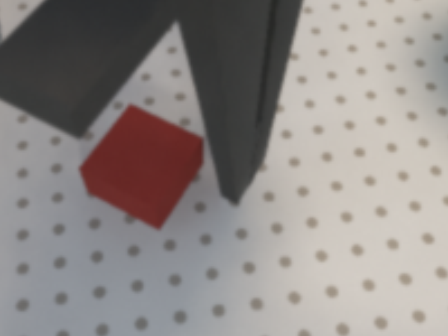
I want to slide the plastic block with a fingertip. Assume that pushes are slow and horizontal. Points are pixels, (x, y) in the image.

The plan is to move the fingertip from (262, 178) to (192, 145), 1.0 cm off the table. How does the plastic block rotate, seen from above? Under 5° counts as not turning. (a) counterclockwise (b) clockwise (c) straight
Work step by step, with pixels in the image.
In the image, it goes mostly left.
The center of mass is at (144, 165). Projected to the push's height, it's at (143, 161).
The push's line passes above the center of mass.
Pushing left, above the center of mass, turns it counterclockwise.
Answer: a
